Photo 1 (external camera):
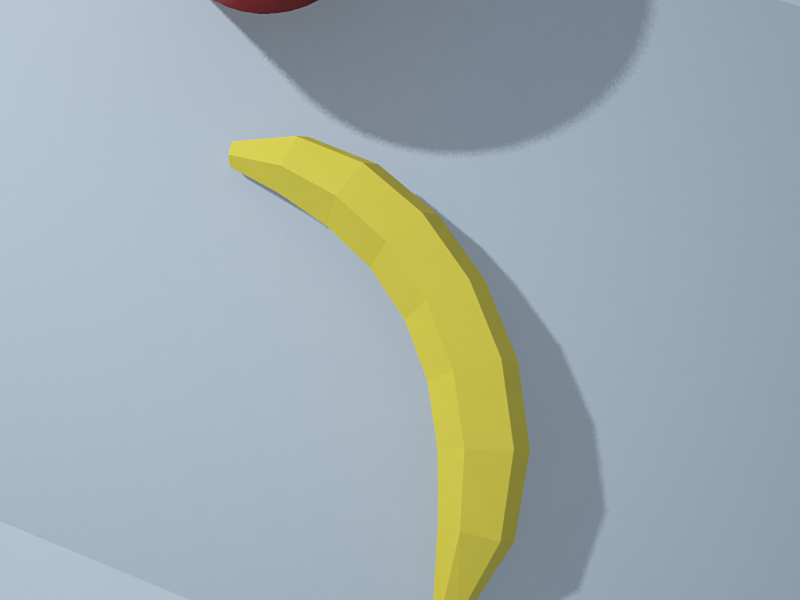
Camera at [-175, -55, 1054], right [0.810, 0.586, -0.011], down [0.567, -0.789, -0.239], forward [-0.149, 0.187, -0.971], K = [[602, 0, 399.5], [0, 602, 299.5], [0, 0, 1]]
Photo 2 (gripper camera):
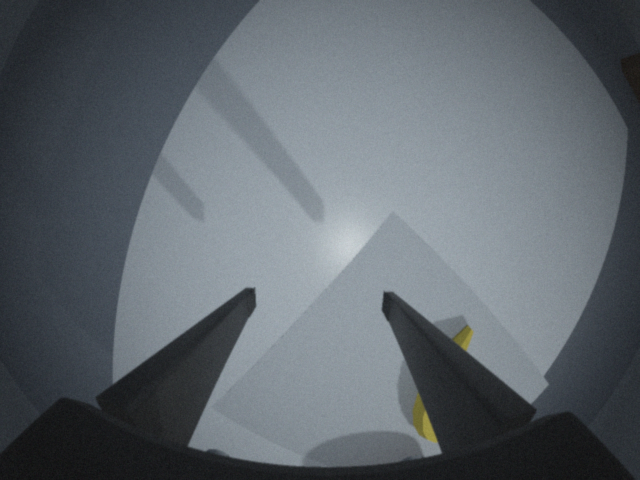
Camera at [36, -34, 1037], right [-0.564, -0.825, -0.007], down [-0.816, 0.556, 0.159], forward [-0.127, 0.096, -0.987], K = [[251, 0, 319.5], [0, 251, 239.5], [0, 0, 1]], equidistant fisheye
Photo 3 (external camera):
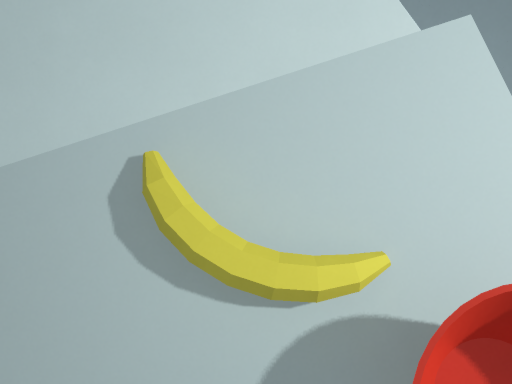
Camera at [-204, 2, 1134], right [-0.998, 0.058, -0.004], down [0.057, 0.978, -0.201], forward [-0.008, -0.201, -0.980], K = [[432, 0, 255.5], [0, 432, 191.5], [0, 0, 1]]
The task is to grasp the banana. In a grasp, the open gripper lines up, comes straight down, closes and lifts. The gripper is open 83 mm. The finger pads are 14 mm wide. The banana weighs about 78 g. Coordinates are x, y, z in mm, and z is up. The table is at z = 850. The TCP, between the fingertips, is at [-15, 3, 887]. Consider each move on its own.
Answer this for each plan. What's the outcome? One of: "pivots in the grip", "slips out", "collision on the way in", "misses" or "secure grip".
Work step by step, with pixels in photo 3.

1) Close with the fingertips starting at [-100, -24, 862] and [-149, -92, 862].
Open fingertips: [90, 248] and [165, 141]
Their height above the table: 12 mm
Way in: clear.
The fingers overlap it by 6 mm from their tips.
They meet a corner or a slope.
That's too steep for friction to hold.
Answer: slips out

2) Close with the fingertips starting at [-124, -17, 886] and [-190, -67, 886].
Open fingertips: [116, 256] and [227, 164]
Their height above the table: 36 mm
Way in: clear.
Between the pads: nothing. They close 11 mm short of it.
Answer: misses
